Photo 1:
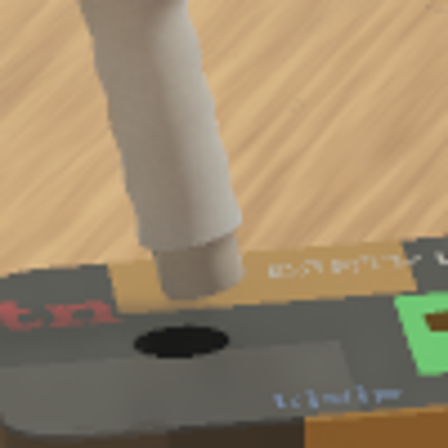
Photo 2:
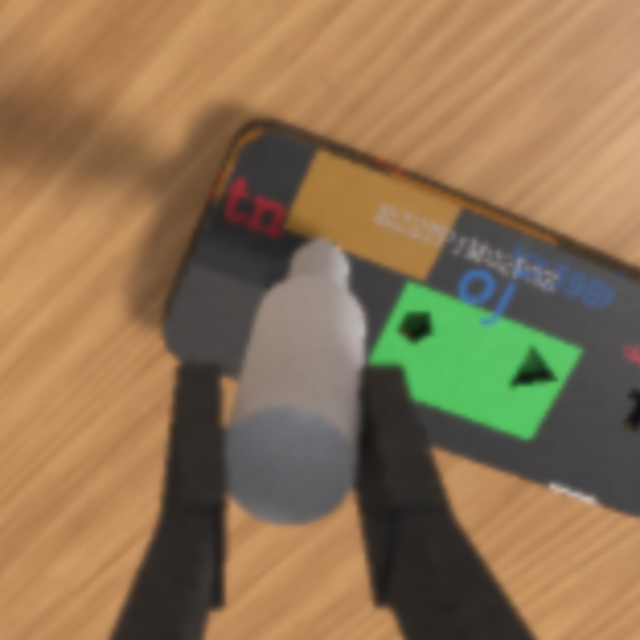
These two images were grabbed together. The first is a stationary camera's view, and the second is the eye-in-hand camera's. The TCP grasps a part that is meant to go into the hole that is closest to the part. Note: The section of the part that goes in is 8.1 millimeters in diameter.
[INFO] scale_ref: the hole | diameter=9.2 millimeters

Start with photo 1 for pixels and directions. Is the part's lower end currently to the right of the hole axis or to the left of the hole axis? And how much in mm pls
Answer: right, 2.4 mm

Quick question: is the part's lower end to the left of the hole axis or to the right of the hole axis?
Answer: right

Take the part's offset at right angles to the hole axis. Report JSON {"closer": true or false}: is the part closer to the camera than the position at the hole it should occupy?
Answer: {"closer": false}

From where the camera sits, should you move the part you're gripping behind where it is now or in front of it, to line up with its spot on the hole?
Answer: In front

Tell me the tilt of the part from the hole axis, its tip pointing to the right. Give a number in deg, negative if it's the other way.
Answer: 10.1

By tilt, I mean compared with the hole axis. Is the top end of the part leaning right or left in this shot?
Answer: Left.
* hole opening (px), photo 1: [181, 342]
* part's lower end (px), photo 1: [203, 284]
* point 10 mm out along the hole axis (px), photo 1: [175, 241]
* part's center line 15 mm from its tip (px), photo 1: [167, 137]
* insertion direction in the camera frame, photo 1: [0.06, 0.92, 0.39]
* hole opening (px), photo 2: [289, 280]
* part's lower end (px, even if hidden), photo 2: [321, 259]
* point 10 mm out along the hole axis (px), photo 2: [294, 303]
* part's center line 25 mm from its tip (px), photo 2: [313, 309]
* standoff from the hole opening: 3.1 mm
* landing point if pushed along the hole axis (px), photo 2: [319, 252]
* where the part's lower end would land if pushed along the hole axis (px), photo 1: [205, 314]

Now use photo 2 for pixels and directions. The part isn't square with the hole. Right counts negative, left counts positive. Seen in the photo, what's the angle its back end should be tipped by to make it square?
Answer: -8.0°

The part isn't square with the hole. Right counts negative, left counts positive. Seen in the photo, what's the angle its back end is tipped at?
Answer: 8.0°
